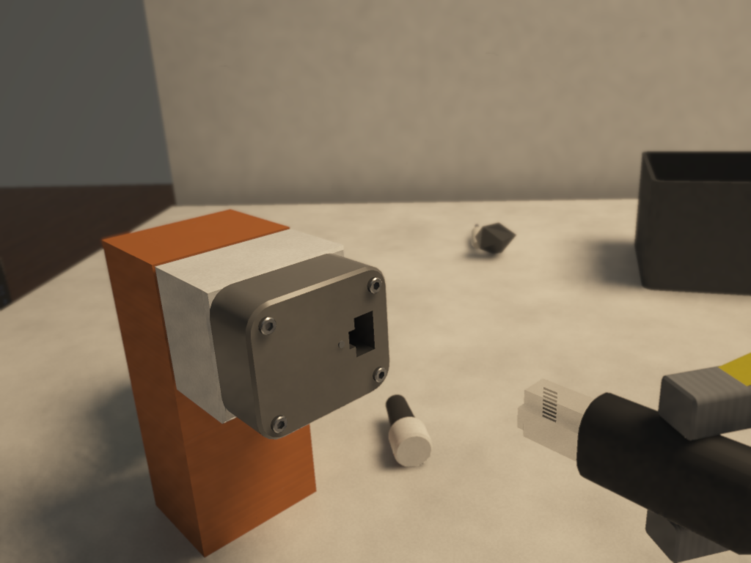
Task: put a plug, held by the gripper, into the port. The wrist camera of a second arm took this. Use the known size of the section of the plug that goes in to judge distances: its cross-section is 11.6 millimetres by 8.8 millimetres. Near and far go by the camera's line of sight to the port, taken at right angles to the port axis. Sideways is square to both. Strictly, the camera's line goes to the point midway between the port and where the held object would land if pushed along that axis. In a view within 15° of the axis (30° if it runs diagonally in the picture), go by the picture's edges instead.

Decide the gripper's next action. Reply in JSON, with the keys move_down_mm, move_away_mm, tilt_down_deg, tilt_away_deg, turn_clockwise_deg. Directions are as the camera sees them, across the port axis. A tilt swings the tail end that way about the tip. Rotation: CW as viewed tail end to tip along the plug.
{"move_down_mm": 0.1, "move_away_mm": 0.1, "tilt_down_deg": 0, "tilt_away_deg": 0, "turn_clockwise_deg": 0}
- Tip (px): (532, 406)
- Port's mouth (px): (364, 333)
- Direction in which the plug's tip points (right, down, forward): [-0.67, -0.22, 0.71]
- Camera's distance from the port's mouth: 18.6 cm
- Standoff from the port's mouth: 55.7 mm
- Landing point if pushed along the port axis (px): (364, 333)
